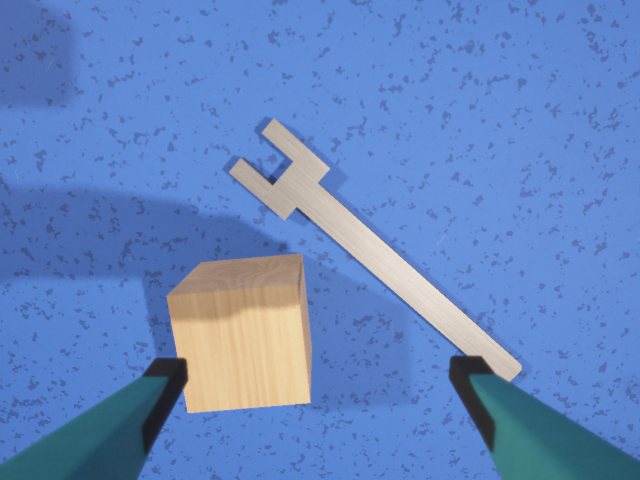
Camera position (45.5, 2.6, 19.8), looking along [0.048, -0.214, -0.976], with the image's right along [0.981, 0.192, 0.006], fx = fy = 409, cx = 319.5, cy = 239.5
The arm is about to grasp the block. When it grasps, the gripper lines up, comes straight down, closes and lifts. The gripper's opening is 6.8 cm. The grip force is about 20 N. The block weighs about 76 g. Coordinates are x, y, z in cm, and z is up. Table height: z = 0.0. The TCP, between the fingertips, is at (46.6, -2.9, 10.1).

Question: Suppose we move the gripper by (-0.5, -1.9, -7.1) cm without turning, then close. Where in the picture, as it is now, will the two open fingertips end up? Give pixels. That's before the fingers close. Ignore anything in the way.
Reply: (220, 320) and (375, 319)

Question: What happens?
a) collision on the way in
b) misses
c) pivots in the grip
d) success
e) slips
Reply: a

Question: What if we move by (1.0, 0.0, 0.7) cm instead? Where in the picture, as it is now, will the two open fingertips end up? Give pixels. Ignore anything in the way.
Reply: (221, 390) and (496, 388)

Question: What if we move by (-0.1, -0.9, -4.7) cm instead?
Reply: (222, 323) and (402, 322)

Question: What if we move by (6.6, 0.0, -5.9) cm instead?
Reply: (392, 320) and (558, 319)

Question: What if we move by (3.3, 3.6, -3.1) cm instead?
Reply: (333, 236) and (545, 235)

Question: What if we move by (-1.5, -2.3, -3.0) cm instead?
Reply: (161, 376) and (360, 375)

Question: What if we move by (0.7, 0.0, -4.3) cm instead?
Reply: (242, 310) and (428, 309)

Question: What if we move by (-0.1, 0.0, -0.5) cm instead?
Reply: (190, 359) and (440, 358)

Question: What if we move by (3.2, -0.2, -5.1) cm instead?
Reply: (311, 319) and (487, 318)
